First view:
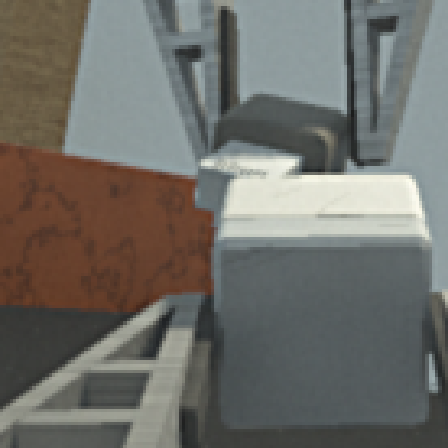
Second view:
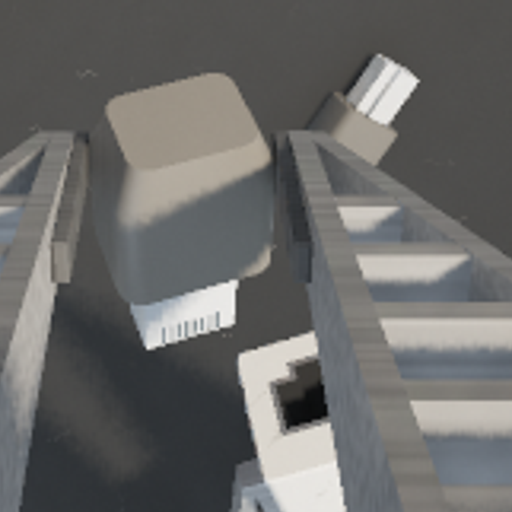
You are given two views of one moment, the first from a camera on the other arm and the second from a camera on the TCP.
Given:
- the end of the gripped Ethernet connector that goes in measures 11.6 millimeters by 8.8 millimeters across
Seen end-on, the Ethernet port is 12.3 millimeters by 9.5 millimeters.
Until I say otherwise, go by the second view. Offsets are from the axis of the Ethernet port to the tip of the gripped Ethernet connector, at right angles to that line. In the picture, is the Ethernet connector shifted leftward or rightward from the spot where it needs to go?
It's shifted leftward.
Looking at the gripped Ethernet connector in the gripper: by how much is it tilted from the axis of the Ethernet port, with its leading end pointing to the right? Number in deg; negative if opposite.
-16
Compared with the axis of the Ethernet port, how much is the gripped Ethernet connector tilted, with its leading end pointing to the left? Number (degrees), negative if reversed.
16
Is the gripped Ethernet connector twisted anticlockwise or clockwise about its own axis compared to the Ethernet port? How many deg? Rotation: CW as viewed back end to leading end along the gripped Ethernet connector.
10° anticlockwise
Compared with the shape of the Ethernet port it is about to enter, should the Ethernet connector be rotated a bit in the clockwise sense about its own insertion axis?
Yes
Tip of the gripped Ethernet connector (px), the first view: (232, 195)
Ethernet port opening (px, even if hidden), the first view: (321, 262)
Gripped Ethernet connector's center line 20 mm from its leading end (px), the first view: (275, 160)
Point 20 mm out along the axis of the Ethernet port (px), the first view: (321, 213)
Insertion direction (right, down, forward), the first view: [-0.01, 0.41, -0.91]
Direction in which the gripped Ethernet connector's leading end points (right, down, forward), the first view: [-0.29, 0.40, -0.87]
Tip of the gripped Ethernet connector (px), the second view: (181, 317)
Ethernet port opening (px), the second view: (321, 395)
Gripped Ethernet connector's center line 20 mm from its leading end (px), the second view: (181, 218)
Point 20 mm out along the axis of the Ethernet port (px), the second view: (292, 325)
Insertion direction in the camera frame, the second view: [0.29, 0.59, 0.75]
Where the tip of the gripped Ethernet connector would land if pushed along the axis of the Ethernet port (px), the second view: (238, 419)
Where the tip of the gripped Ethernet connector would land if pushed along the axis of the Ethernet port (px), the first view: (218, 263)
